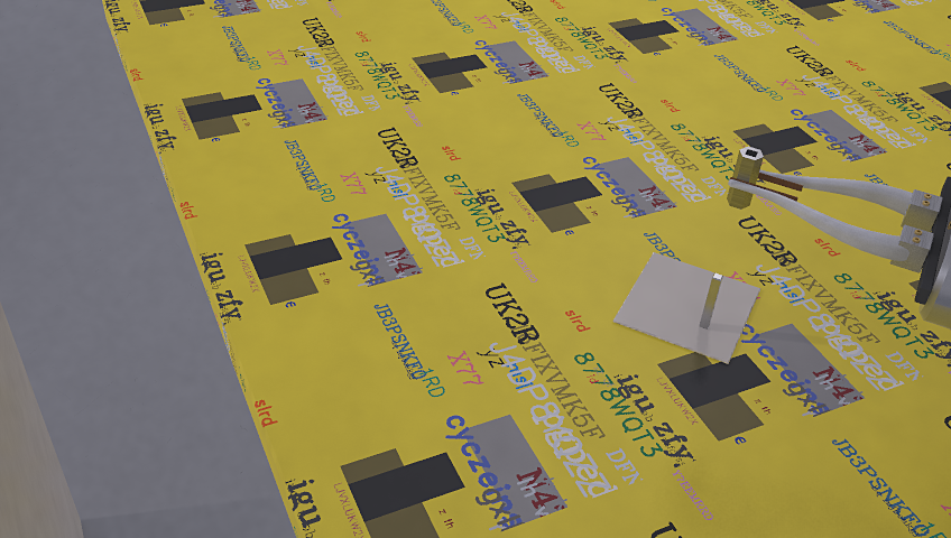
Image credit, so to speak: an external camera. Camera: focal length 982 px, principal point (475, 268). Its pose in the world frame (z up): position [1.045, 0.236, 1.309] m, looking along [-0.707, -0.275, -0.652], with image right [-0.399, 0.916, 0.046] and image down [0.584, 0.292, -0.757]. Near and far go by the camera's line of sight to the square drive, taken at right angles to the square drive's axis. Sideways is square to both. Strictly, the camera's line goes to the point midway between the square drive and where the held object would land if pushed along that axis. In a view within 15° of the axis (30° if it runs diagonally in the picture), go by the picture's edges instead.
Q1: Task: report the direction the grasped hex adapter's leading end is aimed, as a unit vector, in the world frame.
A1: [0.00, 0.00, -1.00]
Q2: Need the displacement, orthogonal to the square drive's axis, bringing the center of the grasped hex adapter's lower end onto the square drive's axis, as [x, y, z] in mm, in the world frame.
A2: [0.0, 0.0, 0.0]
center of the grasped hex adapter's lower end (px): (738, 202)
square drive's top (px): (717, 276)
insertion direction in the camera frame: [-0.05, 0.76, 0.65]
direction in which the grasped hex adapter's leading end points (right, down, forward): [-0.05, 0.76, 0.65]
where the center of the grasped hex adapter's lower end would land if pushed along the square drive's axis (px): (717, 276)
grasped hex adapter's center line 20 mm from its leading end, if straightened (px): (745, 177)
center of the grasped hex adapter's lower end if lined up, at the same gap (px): (738, 202)
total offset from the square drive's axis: 0 mm
